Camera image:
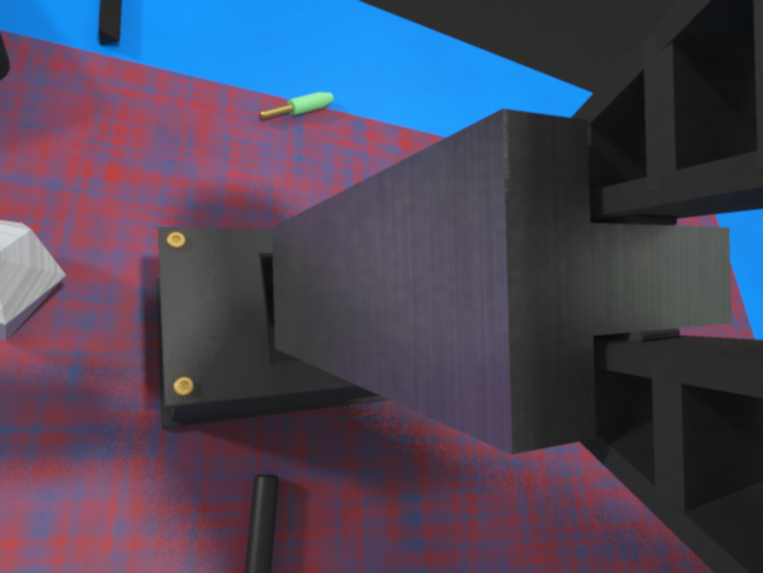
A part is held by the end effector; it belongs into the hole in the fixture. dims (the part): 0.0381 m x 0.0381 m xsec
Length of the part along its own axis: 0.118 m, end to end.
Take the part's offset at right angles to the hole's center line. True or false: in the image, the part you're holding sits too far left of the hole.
True
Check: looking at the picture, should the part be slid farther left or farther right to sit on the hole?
Farther right
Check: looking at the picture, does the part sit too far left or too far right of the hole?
Too far left
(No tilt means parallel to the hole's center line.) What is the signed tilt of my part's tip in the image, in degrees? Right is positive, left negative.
-3°
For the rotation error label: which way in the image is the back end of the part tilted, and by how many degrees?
Right, 3°
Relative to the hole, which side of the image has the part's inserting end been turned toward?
Left
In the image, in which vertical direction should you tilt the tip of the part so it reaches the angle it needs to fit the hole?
Down
